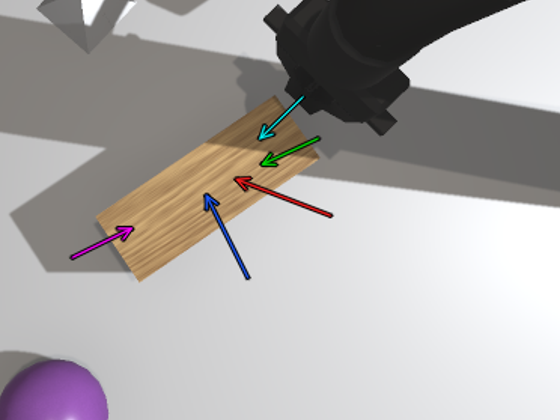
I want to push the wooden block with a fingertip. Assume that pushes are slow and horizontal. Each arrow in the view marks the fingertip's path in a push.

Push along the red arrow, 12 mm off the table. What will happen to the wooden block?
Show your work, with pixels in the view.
The push goes from (330, 215) to (236, 179).
In the view, it goes mostly left.
The center of mass is at (205, 190).
The push's line passes above the center of mass.
Pushing left, above the center of mass, turns it counterclockwise.
Answer: It slides, and turns counterclockwise by about 40° (seen from above).
